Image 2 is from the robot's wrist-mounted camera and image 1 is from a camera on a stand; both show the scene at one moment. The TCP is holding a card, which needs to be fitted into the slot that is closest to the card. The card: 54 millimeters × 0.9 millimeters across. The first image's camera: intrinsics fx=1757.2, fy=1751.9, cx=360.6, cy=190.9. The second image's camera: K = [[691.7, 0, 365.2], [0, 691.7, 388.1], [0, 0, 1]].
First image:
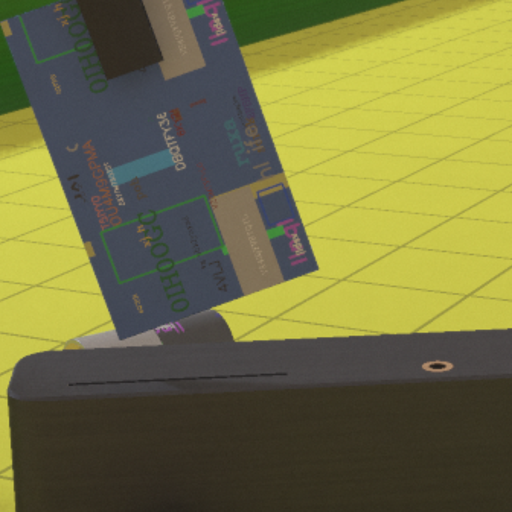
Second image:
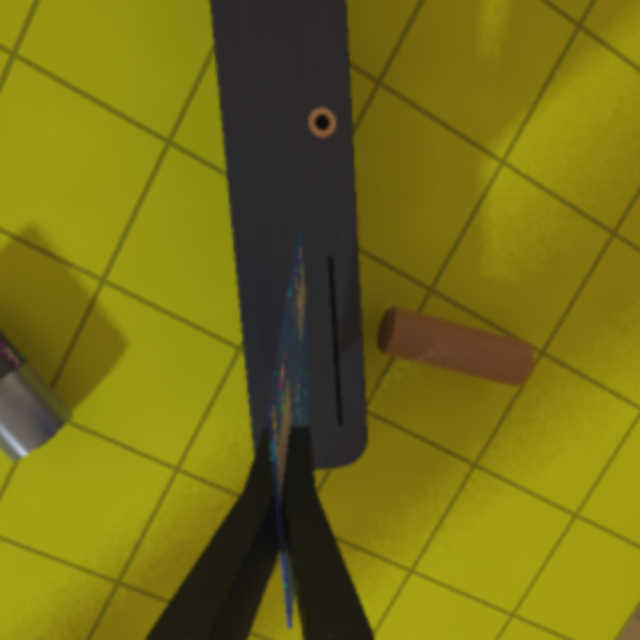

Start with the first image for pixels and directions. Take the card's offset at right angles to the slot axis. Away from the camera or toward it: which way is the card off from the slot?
away
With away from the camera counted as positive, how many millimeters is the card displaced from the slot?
9.9 mm
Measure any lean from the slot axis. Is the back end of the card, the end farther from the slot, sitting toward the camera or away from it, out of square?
Away from it
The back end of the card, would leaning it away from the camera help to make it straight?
No
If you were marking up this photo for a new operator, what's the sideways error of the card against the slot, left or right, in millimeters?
Right, 11.3 mm
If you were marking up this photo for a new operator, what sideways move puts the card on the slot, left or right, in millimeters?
Left, 11.3 mm
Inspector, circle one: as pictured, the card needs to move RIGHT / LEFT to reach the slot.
Left
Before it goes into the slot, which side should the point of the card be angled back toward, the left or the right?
It should be angled back toward the left.
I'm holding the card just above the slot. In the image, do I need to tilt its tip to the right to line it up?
No
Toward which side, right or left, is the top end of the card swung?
left
